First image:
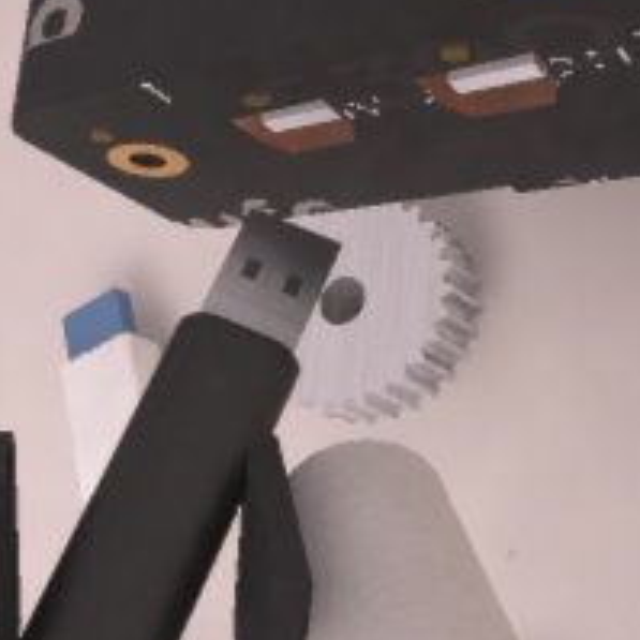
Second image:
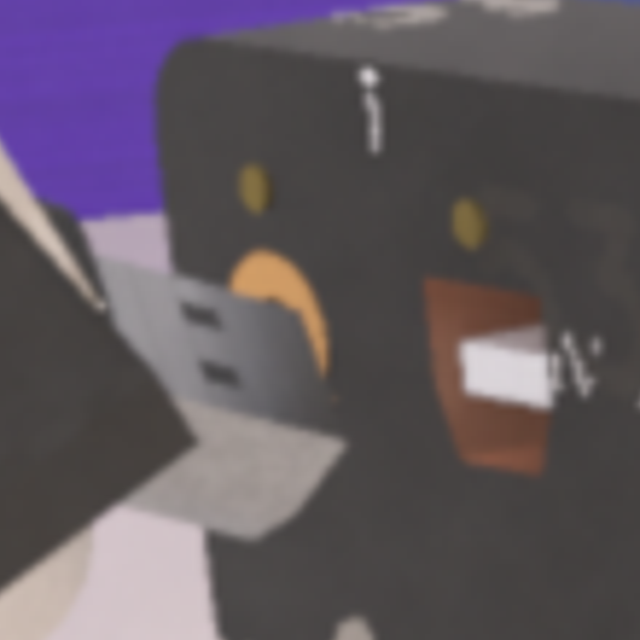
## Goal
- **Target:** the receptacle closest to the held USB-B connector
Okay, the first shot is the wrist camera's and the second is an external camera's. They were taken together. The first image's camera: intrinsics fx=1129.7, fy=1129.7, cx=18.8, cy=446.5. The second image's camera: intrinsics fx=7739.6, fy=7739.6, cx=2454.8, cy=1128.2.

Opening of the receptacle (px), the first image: (299, 129)
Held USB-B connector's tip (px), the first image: (288, 247)
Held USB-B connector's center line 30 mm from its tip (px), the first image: (143, 552)
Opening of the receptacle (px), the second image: (491, 377)
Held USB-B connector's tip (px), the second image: (286, 436)
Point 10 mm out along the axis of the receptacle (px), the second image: (291, 417)
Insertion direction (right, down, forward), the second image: [0.67, -0.24, 0.70]
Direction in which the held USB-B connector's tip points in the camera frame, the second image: [0.67, 0.16, 0.72]
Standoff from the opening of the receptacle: 10 mm
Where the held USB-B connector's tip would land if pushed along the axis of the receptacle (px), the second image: (490, 395)
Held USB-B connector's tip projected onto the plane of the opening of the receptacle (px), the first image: (302, 133)

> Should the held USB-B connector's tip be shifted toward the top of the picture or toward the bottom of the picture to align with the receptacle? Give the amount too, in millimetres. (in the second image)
Up, 1 mm

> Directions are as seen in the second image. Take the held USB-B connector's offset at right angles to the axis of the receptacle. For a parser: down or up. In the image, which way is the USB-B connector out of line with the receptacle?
down

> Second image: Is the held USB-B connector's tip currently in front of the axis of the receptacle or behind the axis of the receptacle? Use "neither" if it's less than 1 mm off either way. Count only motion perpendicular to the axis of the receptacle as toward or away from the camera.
neither

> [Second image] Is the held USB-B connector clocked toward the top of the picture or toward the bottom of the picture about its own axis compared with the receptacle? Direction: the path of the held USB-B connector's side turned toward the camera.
Down

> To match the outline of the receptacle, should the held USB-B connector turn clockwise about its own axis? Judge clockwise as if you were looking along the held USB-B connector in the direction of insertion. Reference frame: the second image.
No
